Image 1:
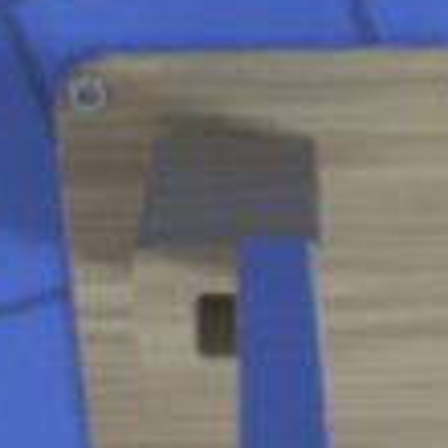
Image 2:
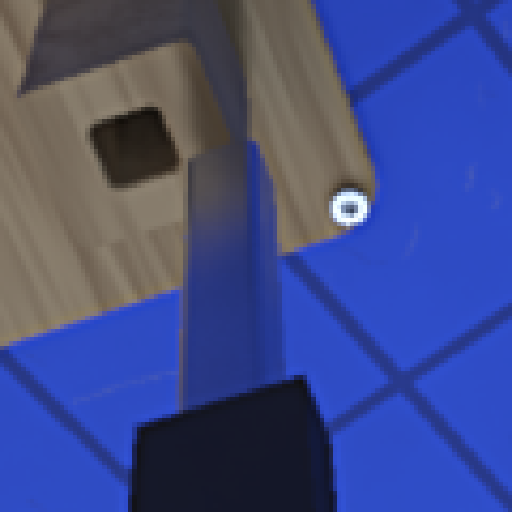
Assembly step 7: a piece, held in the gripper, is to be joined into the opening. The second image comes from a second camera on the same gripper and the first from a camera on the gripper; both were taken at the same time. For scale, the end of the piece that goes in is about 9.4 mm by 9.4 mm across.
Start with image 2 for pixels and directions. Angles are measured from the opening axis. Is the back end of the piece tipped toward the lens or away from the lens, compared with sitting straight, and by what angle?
Away from the lens, 2°
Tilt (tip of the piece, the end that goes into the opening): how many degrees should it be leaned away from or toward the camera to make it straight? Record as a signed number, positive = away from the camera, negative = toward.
2°
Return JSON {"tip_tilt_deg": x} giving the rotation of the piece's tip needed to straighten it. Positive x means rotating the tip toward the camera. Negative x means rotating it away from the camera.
{"tip_tilt_deg": -2}
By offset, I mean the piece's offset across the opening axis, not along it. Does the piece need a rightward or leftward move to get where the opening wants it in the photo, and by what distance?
Leftward, 12.6 mm
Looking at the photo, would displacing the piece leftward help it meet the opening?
Yes
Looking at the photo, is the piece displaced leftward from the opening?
No
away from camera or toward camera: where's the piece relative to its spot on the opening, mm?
away from camera, 1.3 mm
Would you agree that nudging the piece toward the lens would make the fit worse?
No
